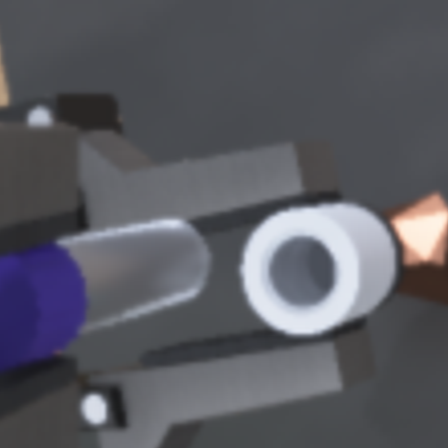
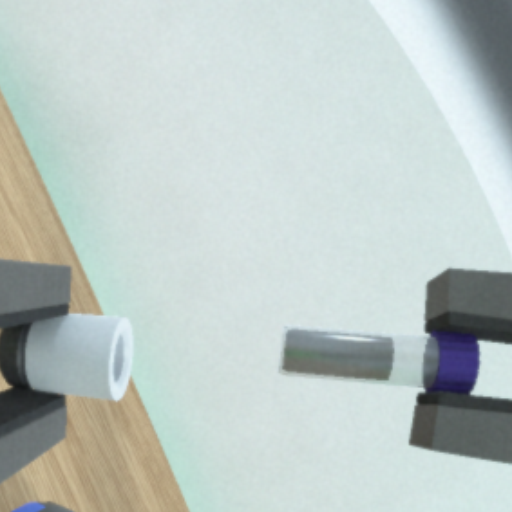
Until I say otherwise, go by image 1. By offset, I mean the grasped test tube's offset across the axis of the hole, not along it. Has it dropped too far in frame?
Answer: No
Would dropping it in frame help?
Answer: Yes
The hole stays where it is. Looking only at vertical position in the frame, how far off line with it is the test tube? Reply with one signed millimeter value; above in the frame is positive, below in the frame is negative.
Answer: +4.6 mm
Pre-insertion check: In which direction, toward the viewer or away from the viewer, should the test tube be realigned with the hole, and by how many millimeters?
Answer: Toward the viewer, 2.2 mm
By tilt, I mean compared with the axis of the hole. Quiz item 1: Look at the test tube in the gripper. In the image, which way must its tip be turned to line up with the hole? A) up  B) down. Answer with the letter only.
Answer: B
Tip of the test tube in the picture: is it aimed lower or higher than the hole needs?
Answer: higher
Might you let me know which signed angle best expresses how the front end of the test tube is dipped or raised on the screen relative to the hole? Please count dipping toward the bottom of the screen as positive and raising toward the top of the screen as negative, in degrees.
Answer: -2°
